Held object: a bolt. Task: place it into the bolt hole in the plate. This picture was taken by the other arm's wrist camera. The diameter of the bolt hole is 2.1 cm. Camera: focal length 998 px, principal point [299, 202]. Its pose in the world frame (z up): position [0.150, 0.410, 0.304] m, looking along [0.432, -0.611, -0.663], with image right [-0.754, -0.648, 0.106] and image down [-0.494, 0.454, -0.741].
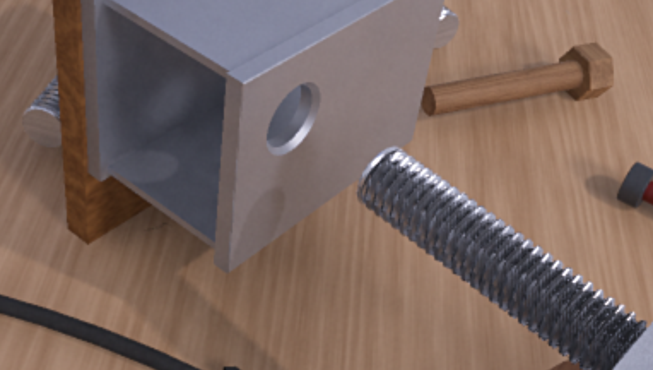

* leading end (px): [378, 174]
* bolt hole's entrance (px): [294, 119]
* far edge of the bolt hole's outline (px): [307, 127]
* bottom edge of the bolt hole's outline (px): [275, 149]
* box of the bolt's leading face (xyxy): [356, 147, 400, 200]
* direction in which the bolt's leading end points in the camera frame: [-0.69, -0.54, 0.48]
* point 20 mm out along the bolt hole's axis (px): [345, 150]
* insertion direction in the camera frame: [-0.75, -0.49, 0.43]
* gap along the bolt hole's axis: 32.6 mm
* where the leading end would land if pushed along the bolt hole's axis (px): [293, 122]
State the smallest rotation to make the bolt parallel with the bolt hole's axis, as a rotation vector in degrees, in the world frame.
[0, 1, 6]
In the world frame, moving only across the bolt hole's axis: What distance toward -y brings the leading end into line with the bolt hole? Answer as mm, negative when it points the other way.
0.0
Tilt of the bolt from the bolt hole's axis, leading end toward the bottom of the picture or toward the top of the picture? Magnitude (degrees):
up, 4 degrees
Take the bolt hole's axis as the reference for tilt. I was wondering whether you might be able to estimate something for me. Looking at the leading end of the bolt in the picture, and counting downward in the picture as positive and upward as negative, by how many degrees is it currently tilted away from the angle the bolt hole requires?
-4°
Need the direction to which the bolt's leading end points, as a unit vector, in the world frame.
[1.00, -0.10, 0.01]
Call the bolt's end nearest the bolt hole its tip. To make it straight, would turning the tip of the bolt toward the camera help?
Yes
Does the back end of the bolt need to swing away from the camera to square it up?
Yes
